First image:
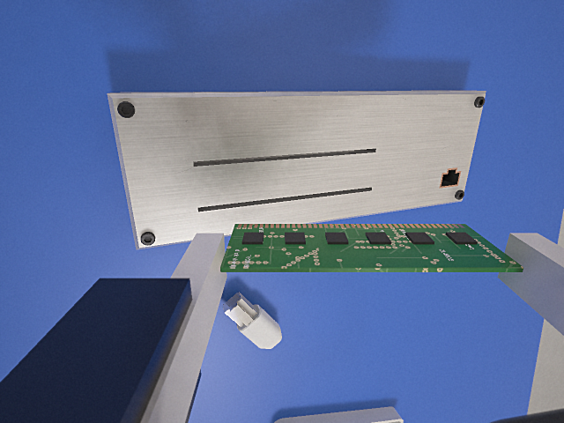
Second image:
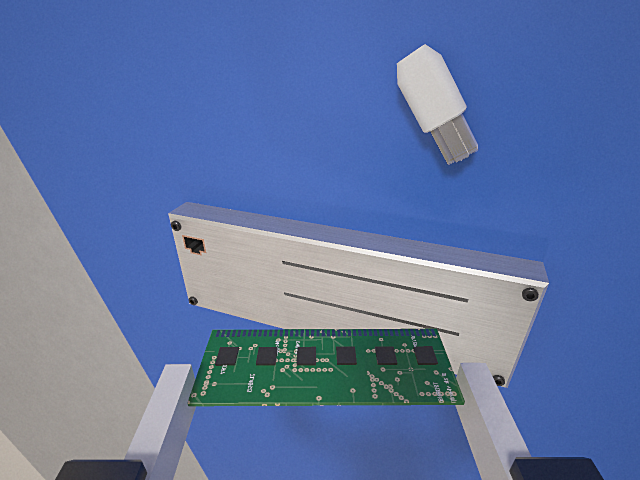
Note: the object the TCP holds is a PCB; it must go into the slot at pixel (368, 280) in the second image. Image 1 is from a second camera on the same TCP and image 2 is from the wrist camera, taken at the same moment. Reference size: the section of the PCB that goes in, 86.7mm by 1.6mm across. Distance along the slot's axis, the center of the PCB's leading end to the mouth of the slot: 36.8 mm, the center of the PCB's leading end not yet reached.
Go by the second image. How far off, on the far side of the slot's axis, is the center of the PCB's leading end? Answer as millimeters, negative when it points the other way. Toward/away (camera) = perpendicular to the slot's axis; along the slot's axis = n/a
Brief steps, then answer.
The second image: leading end at [324, 330], slot at [368, 280]
The first image: leading end at [350, 225], slot at [292, 198]
Let g be the gap along the axis, d the offset away from the second image's camera, and s the offset to the right in the second image
s ≈ -8.2 mm
In the second image it looks 24.3 mm out along the axis: 0.61 g + 0.79 d + 0.03 s = 24.3
In the first image it looks 23.2 mm out along the axis: 0.48 g - 0.4 d - 0.78 s = 23.2
Solving: g = 37.1 mm, d = 2.5 mm
Answer: 2.5
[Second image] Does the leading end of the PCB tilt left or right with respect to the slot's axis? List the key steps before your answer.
Leading end at [324, 330]
30 mm back along its center line: [326, 398]
If it were straight, that would be at [294, 393]
The difference has a component of 31.4 px right
At about 3.17 px/mm, that's 31.4 / 3.17 = 9.9 mm
Its rear end leans asin(9.9 / 30) = 19° that way, so its leading end points left
Answer: Left
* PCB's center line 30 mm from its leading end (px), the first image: [370, 266]
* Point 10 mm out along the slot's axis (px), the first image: [301, 205]
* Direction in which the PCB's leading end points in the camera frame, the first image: [0.00, -0.36, 0.93]
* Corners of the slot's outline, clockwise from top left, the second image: [285, 261], [464, 298], [463, 301], [285, 264]
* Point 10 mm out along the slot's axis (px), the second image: [363, 293]
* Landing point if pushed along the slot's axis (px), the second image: [350, 276]
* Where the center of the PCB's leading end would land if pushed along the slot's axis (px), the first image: [309, 196]
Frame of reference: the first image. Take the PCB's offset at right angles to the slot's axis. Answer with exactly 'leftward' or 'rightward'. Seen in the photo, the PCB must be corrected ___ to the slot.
leftward
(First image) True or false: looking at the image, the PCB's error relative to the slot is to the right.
True
